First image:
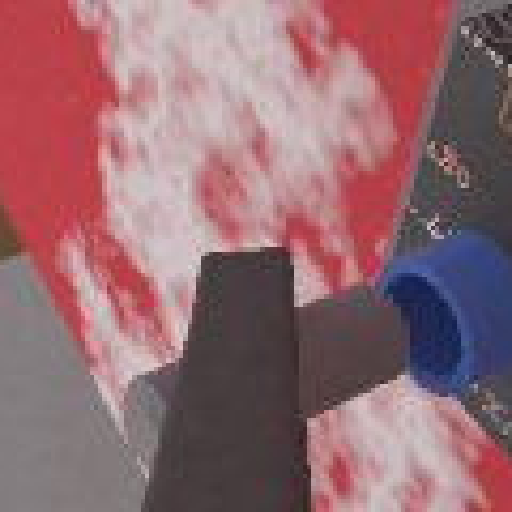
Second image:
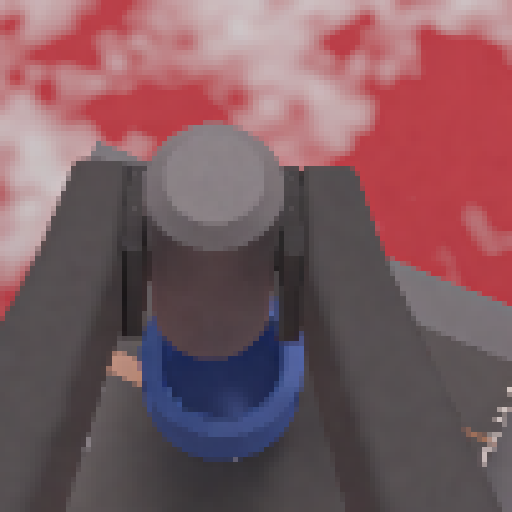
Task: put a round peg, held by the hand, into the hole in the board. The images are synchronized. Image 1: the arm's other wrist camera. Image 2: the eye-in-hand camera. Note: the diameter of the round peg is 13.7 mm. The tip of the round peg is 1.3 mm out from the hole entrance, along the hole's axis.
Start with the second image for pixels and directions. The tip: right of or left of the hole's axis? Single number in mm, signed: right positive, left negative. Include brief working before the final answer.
Tip at [211, 309], hole at [222, 357]
Gap along the axis ≈ 1.3 mm
Pushed straight in, it lands at [211, 313]
Its miss has a component of 10.8 px left
Scale that way ≈ 8.53 px/mm
Offset = 10.8 / 8.53 = 1.3 mm
So: -1.3
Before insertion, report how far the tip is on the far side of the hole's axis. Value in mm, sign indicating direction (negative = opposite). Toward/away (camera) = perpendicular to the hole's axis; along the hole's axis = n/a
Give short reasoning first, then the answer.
The second image: tip at [211, 309], hole at [222, 357]
The first image: tip at [387, 325], hole at [422, 327]
Let g be the gap along the axis, d the offset away from the second image's camera, and s the offset to the right in the second image
s ≈ -1.3 mm
In the second image it looks 5.6 mm out along the axis: 0.31 g + 0.95 d + 0.01 s = 5.6
In the first image it looks 3.9 mm out along the axis: 0.84 g + 0.44 d - 0.32 s = 3.9
Solving: g = 1.3 mm, d = 5.5 mm
So: 5.5
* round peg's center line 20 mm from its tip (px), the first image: [264, 381]
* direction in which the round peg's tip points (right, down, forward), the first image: [0.82, -0.36, 0.46]
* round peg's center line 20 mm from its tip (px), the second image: [212, 246]
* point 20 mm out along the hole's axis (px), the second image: [222, 298]
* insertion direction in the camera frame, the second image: [0.00, 0.41, 0.91]
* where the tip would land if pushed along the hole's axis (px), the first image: [395, 321]
